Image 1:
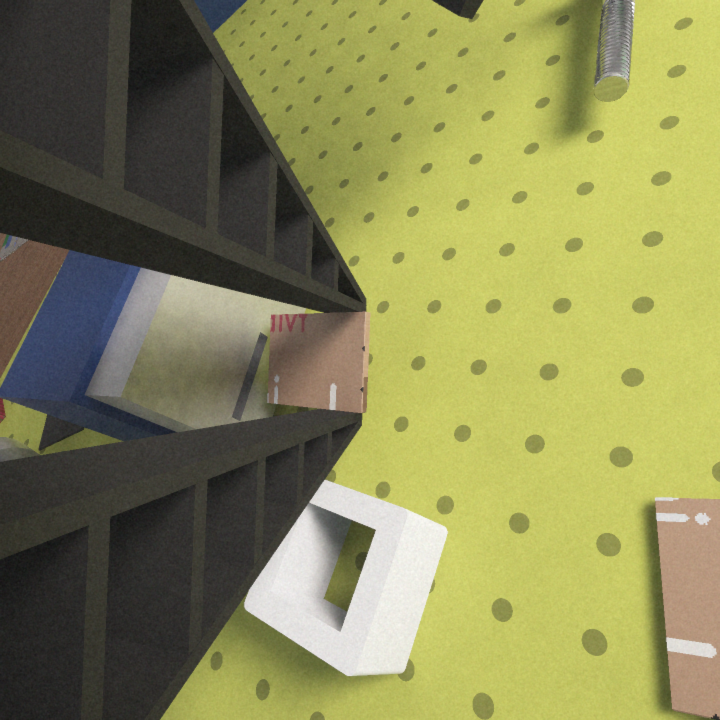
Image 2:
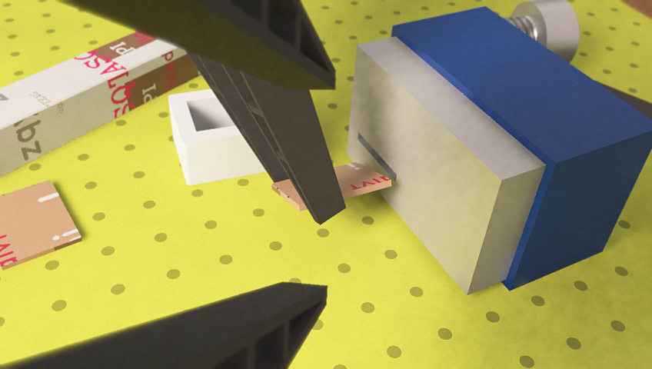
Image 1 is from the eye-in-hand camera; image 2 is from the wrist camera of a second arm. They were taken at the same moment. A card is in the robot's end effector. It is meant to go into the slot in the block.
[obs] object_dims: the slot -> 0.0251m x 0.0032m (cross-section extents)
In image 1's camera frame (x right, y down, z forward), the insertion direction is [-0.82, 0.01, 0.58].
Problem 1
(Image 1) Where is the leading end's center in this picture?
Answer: [271, 358]
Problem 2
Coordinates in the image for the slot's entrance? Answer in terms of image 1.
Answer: [250, 375]
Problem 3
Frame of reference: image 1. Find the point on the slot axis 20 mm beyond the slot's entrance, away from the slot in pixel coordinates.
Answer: [306, 376]
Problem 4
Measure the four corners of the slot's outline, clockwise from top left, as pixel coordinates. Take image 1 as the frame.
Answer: [260, 331], [267, 336], [240, 421], [231, 417]
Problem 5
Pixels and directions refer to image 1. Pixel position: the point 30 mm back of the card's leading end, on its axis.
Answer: [359, 362]
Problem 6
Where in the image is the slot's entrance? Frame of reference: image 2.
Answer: [376, 156]
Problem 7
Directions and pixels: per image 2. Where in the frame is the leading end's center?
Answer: [373, 173]
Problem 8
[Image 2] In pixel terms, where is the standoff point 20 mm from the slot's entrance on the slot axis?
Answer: [324, 171]
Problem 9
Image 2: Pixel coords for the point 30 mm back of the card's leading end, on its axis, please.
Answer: [290, 195]
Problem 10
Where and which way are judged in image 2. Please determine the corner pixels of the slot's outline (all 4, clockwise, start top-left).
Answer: [358, 132], [396, 174], [395, 182], [357, 139]
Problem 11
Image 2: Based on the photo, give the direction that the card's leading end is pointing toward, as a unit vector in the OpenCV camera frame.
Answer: [0.90, -0.24, 0.35]
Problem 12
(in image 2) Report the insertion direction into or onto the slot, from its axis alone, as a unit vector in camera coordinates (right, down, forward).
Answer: [0.88, -0.27, 0.38]
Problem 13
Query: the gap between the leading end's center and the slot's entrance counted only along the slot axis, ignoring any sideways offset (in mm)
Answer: 4.3 mm
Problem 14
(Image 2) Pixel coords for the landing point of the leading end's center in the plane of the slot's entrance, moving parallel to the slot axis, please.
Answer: [384, 169]
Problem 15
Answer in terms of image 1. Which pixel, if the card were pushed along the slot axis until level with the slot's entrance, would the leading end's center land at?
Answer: [260, 358]
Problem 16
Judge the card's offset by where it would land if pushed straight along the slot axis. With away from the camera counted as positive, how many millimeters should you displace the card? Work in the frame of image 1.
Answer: -3.7 mm
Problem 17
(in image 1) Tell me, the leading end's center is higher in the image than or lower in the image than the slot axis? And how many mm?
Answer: higher, 4.6 mm
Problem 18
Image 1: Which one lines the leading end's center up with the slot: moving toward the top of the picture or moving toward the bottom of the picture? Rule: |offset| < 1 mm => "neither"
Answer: down
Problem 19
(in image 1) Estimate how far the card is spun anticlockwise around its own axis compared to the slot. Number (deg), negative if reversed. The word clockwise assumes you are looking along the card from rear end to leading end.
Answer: 23
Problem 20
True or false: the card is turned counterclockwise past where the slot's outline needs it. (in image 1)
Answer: True
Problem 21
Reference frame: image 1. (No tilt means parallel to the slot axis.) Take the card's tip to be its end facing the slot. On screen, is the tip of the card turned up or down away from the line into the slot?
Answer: up
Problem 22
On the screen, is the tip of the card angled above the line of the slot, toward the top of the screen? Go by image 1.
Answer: Yes
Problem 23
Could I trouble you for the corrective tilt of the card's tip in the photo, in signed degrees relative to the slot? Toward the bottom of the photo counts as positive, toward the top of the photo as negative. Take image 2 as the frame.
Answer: -2°
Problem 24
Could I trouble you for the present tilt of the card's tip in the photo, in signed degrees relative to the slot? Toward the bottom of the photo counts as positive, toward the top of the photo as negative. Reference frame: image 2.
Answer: +2°
